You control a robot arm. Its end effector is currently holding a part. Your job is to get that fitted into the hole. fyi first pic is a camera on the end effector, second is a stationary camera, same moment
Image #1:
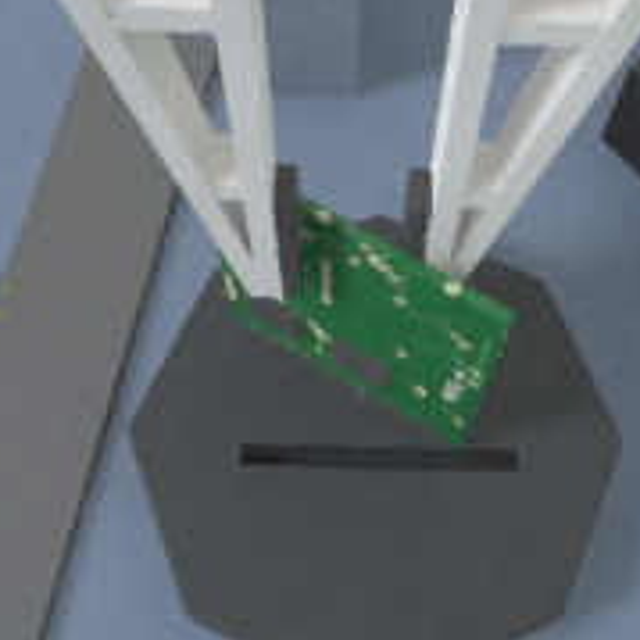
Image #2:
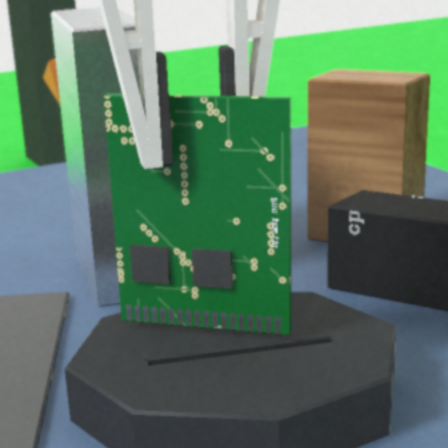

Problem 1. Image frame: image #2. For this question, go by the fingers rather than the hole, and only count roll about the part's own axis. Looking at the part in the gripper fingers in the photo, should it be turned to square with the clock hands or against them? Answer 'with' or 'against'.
against
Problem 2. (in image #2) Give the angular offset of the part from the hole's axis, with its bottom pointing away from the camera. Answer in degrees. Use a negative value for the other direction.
+0.6
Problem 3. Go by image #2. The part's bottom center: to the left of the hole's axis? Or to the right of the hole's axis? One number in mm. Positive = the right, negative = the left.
-7.7
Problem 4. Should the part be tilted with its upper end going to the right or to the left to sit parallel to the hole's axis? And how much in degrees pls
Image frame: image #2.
left, 0.4°
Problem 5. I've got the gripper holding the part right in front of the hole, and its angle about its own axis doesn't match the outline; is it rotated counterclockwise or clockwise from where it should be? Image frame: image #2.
It's rotated 29.9° clockwise from where it should be.
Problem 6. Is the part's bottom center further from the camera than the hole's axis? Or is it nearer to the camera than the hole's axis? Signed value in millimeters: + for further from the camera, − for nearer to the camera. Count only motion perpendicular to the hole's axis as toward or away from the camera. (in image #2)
+9.6
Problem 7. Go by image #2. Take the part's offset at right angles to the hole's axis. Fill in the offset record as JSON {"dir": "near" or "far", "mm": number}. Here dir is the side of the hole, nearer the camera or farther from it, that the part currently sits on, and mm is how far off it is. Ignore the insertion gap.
{"dir": "far", "mm": 9.6}
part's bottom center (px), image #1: (346,379)
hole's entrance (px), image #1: (382,456)
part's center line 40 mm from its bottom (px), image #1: (350,265)
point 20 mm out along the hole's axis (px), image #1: (388,414)
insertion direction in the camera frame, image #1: [-0.05, 0.40, 0.92]
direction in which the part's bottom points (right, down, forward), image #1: [-0.05, 0.39, 0.92]
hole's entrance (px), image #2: (241,350)
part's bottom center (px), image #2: (204,326)
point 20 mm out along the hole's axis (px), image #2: (238,259)
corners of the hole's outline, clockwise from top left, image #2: (146,359), (329,336), (334,341), (149,364)
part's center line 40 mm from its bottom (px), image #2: (197,142)
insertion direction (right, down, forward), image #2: [0.06, 0.88, 0.47]
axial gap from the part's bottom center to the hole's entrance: 1.9 mm
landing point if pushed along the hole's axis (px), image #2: (204,334)
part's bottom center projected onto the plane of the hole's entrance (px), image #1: (346,383)
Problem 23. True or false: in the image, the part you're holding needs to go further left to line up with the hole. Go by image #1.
False
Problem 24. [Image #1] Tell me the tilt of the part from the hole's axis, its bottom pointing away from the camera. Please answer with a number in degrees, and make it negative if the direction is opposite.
+0.6
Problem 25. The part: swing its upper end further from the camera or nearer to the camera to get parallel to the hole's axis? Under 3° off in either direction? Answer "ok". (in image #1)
ok
